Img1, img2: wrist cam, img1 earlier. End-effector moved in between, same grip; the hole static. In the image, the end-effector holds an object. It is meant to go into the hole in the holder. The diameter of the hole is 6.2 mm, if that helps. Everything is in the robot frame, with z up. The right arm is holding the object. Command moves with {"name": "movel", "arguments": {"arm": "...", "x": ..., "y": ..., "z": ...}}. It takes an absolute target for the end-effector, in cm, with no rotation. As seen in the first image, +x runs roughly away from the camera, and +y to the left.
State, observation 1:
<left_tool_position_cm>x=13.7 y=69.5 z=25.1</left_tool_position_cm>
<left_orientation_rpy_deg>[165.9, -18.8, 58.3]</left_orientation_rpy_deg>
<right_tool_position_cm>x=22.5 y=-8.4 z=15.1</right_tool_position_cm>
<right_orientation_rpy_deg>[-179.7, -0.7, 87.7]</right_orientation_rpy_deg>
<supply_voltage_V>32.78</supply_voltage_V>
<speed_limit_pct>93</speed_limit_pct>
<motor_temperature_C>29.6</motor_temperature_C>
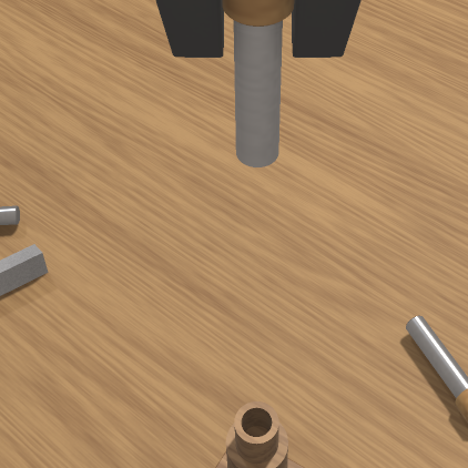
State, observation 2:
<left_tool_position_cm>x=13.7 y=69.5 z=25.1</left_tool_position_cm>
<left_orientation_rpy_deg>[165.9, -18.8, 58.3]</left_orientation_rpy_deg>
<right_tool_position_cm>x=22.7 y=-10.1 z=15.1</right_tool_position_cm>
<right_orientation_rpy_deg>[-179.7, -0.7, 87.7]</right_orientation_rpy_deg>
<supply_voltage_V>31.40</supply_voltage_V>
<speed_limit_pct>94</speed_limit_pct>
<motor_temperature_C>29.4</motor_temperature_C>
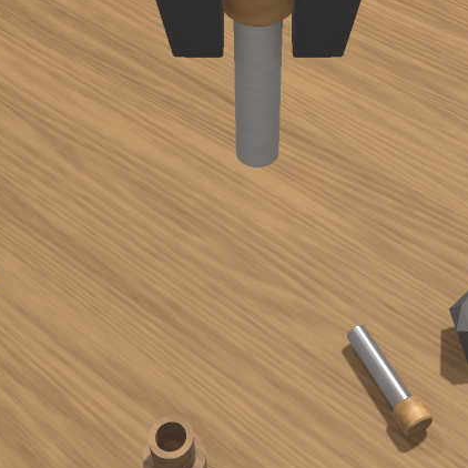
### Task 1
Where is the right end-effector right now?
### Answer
x=22.7 y=-10.1 z=15.1

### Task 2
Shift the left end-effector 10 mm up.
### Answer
{"name": "movel", "arguments": {"arm": "left", "x": 13.7, "y": 69.5, "z": 26.1}}
